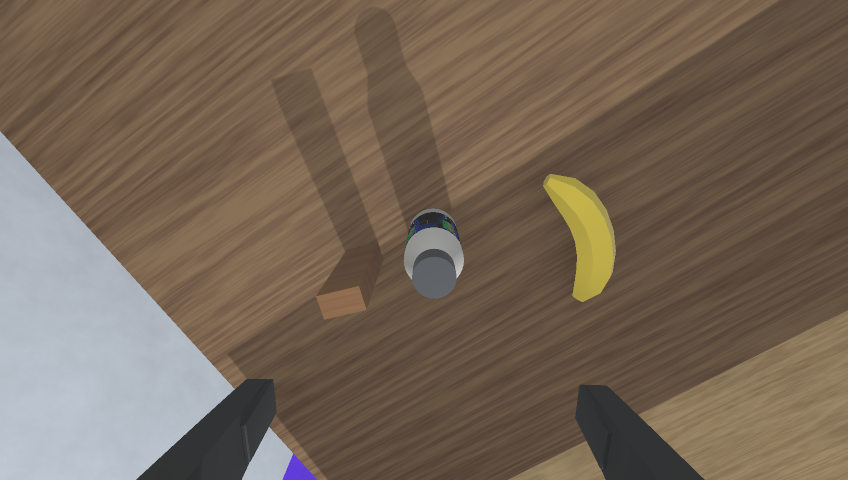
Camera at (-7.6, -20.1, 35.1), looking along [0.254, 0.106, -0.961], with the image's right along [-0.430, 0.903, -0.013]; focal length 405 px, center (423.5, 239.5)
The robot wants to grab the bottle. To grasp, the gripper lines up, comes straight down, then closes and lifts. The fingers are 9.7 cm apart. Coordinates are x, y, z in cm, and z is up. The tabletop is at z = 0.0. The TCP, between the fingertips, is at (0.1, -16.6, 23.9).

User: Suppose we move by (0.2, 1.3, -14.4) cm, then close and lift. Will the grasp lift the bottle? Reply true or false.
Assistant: true

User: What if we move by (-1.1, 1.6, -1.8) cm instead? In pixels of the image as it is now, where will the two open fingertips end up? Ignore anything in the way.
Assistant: (346, 357) and (613, 362)

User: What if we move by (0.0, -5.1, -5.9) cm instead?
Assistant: (215, 268) and (431, 271)
